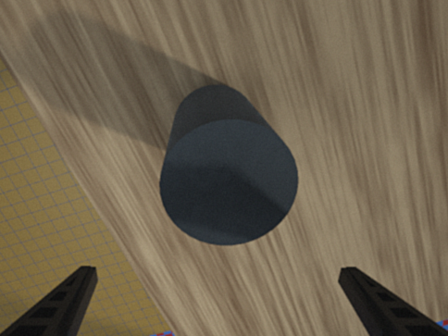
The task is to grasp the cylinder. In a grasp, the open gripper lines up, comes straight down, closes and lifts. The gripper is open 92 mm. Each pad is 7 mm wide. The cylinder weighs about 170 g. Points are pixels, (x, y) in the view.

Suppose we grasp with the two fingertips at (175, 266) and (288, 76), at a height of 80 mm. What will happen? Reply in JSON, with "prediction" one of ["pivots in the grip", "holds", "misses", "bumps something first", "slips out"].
{"prediction": "holds"}
